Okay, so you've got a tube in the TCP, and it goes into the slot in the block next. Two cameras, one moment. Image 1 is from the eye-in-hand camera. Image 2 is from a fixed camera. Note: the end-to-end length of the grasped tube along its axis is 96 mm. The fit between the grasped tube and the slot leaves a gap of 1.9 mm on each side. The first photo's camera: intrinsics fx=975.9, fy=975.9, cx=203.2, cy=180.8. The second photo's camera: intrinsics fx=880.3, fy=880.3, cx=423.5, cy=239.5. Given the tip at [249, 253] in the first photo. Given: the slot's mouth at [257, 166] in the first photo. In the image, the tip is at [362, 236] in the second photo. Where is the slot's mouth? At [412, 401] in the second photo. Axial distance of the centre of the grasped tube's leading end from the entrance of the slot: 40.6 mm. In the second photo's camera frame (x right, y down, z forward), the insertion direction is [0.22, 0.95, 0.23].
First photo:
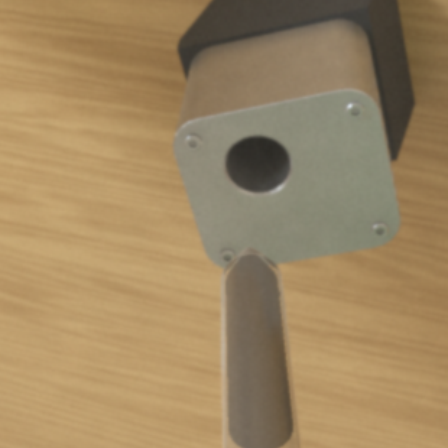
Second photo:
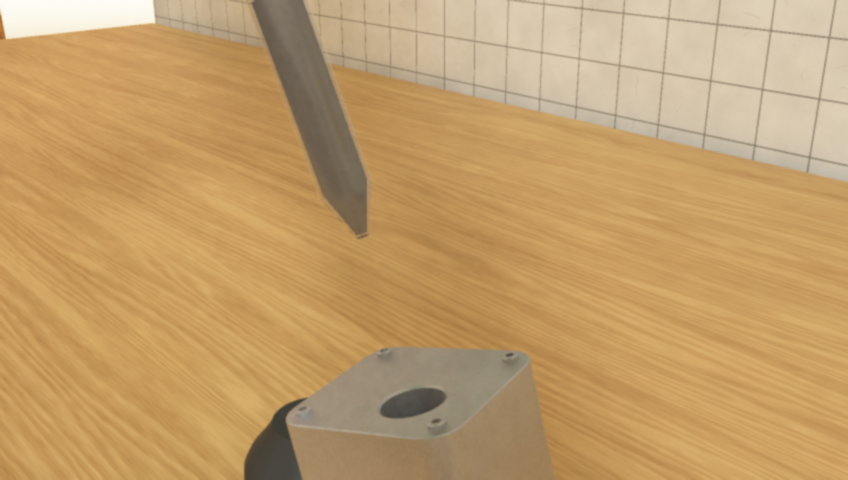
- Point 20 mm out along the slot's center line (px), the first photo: [254, 210]
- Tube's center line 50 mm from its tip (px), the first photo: [260, 414]
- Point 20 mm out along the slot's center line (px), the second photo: [392, 320]
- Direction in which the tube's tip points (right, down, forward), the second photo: [0.32, 0.92, 0.23]
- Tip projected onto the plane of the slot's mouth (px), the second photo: [405, 406]
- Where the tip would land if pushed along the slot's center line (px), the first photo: [256, 157]
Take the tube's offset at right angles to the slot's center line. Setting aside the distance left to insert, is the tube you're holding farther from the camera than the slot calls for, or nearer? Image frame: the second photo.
Nearer
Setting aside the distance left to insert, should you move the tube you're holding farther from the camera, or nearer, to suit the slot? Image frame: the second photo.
Farther
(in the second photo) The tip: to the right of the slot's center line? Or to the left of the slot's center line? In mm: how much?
Left, 2 mm
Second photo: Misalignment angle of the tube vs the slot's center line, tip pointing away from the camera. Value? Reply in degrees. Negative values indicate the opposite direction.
-0.8
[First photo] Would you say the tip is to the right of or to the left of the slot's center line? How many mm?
0 mm
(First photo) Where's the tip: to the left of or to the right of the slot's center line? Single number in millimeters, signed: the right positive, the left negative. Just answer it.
0
